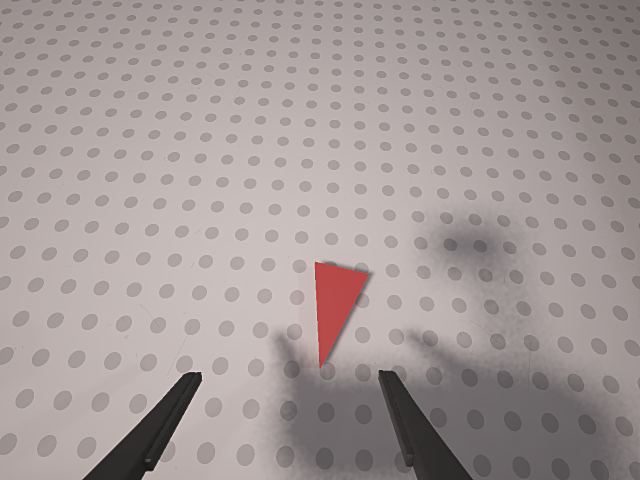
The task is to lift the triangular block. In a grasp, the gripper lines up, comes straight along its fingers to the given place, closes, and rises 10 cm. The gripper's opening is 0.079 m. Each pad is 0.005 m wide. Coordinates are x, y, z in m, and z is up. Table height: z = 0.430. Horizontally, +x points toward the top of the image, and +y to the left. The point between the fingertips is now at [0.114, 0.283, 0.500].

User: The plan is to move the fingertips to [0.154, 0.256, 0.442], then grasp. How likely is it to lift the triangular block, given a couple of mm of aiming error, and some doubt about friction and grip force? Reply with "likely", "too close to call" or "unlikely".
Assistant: too close to call

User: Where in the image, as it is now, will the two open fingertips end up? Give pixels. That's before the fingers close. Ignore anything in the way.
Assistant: [282, 304] and [394, 304]

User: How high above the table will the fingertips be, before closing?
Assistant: 0.012 m

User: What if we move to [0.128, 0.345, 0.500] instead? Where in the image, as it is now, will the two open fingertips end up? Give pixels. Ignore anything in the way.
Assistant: [71, 343] and [244, 342]

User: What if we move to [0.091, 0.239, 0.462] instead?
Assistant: [303, 416] and [446, 414]

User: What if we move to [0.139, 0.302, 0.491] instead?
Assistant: [180, 319] and [334, 318]

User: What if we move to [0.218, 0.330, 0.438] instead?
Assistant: [192, 223] and [292, 223]

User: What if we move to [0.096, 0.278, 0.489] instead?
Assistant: [215, 417] and [387, 415]

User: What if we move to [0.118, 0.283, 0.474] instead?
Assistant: [221, 363] and [367, 362]

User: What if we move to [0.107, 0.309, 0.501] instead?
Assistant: [138, 396] and [322, 394]
